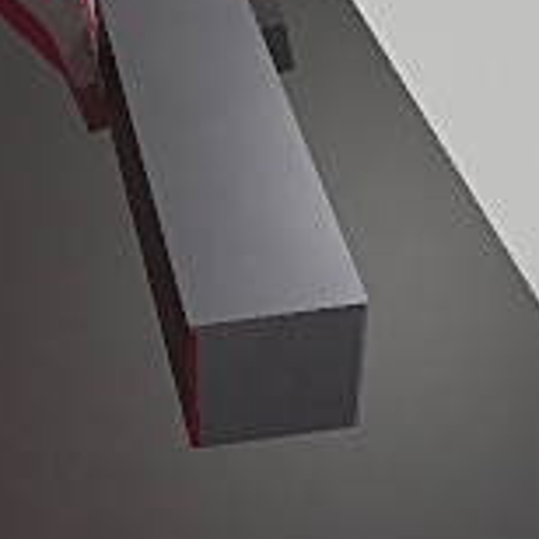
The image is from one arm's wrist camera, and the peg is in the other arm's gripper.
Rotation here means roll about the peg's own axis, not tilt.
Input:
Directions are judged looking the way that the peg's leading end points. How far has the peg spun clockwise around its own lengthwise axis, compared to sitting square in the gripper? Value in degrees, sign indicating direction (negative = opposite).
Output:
-11
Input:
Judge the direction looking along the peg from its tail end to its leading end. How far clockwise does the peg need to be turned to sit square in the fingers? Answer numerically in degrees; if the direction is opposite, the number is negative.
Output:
11
